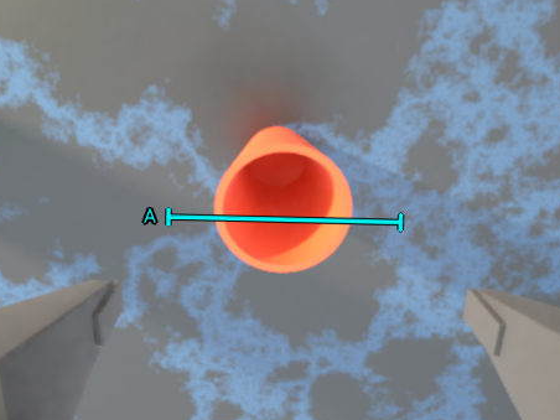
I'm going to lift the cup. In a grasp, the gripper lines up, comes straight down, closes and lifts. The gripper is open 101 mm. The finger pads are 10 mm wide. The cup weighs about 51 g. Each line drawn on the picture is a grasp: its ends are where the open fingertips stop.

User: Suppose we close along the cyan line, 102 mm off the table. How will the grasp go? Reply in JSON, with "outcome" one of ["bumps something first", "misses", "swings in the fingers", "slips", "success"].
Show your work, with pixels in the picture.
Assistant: Open fingertips: (168, 216) and (400, 222)
Way in: clear.
Between the pads: nothing. They close 5 mm short of it.
Answer: {"outcome": "misses"}
